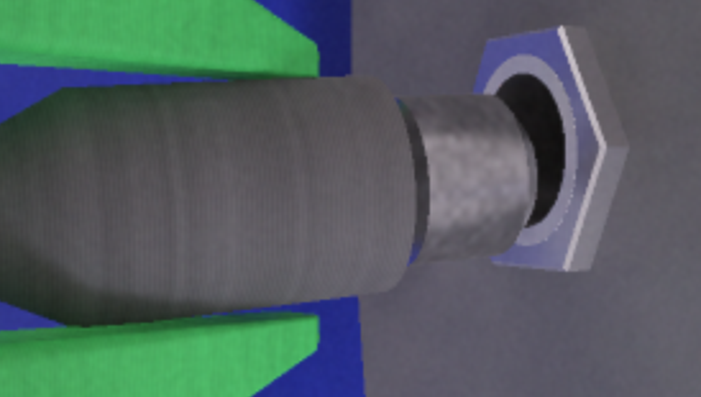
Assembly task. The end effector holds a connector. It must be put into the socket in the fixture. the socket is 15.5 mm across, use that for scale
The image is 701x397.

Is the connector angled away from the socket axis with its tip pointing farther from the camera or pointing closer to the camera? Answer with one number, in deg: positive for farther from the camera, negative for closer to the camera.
-3
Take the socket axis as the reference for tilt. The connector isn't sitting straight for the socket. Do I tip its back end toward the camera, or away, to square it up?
Toward
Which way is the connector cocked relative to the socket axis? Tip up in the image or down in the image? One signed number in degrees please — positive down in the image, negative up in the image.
-2
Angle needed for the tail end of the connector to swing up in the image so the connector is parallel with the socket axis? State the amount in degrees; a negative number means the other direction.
2
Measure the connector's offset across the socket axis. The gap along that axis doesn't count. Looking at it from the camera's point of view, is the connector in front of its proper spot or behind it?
front
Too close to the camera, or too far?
Too close.
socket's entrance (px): (522, 150)
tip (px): (508, 173)
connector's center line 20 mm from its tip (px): (307, 189)
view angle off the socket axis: 57°
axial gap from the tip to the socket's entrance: 6.1 mm
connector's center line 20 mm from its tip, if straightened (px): (311, 180)
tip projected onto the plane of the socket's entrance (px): (561, 171)
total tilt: 4°
